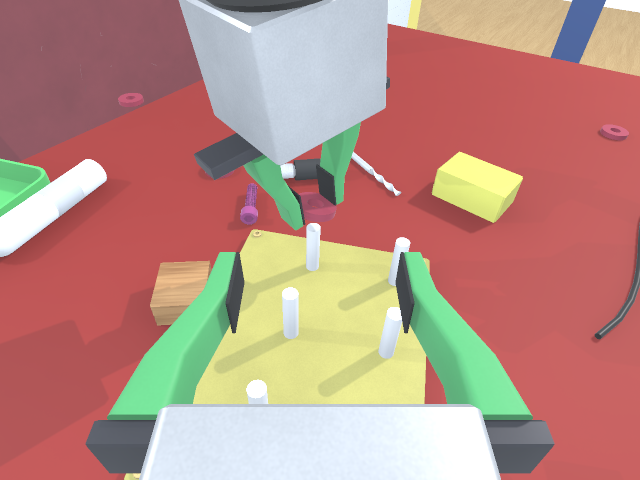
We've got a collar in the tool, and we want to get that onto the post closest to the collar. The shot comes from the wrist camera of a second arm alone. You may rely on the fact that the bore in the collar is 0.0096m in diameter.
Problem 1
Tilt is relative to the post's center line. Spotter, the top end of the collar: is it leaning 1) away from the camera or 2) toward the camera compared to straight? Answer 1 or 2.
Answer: 1

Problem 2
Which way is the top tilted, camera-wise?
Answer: Away from the camera.

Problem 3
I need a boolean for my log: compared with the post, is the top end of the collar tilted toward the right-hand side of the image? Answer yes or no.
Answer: yes

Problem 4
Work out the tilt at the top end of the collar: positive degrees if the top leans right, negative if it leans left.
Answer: +10°
